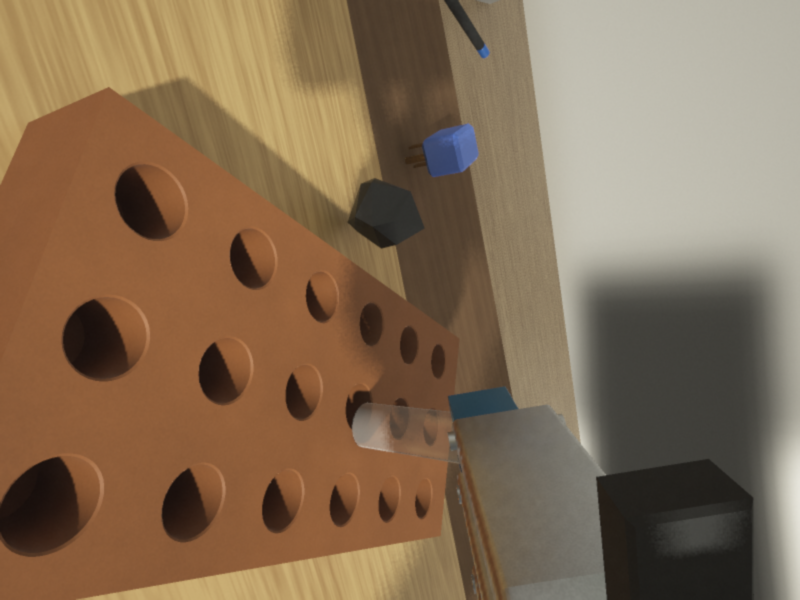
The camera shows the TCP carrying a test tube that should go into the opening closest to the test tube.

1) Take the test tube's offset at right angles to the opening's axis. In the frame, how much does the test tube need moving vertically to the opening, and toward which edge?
6.7 mm, toward the top edge
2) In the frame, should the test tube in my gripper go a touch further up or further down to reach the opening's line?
up
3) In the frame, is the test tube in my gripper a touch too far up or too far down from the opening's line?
down
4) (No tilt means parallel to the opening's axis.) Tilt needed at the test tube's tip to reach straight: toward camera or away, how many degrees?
Toward, 2°
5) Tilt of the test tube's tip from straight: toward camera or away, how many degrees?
Away, 2°
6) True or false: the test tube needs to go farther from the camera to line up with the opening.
False
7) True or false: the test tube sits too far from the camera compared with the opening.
True
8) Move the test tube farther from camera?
No
